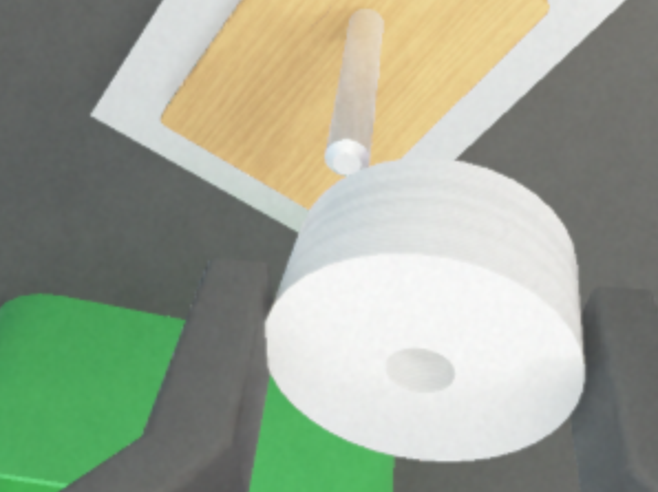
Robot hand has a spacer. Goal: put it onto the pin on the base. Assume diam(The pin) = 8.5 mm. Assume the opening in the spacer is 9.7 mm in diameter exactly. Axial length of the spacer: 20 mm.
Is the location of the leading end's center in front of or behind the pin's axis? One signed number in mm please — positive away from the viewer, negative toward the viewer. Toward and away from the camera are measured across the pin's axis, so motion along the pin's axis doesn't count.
-1.1
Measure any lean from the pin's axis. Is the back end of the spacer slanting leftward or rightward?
It slants leftward.
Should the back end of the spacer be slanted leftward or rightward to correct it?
It should be slanted rightward.
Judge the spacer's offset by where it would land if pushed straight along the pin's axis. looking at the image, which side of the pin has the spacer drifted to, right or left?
right
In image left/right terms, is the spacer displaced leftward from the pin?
No
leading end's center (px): (434, 269)
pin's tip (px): (346, 163)
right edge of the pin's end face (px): (360, 164)
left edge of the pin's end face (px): (332, 163)
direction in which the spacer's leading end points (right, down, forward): [0.13, -0.61, 0.78]
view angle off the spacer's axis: 45 degrees
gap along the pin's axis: 27.2 mm
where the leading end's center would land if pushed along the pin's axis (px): (433, 164)
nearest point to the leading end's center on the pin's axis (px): (332, 268)
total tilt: 6 degrees
